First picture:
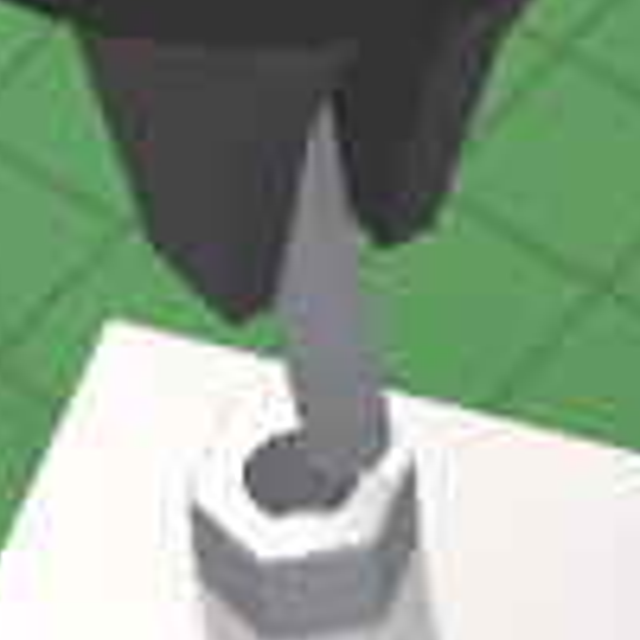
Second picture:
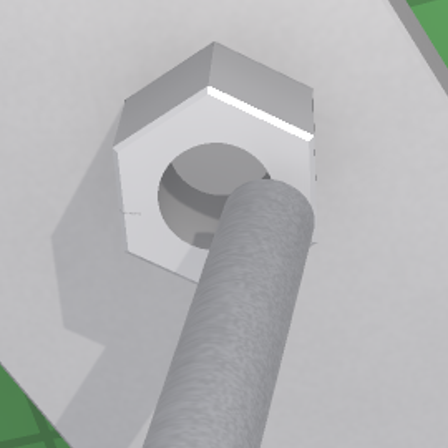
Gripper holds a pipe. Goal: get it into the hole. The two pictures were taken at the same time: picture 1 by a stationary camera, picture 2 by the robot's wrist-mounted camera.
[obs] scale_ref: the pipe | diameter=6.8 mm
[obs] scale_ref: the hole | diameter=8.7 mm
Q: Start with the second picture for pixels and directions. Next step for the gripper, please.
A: Tilt the pipe's rear end 8 deg right and 8 deg to the near side, pivoting on its tip. Shift the pipe 0.0040 m left. Then guide it straight in.

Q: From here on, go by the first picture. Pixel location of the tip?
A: (346, 436)

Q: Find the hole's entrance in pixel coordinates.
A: (300, 475)

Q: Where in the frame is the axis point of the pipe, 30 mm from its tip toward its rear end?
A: (310, 256)

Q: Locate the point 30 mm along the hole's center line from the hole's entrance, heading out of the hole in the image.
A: (275, 227)

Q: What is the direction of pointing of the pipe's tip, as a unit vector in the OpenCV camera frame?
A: [-0.01, 0.41, 0.91]

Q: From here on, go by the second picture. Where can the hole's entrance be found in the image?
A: (215, 197)

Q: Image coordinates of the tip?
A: (268, 219)

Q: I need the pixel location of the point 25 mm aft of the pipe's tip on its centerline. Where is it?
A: (203, 443)

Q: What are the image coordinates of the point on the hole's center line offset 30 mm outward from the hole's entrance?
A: (193, 415)

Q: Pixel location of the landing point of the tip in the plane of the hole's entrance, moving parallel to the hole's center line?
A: (268, 206)

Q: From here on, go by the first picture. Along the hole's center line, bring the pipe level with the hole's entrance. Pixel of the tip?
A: (348, 454)

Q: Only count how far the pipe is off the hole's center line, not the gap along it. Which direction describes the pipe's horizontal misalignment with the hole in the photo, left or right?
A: Right
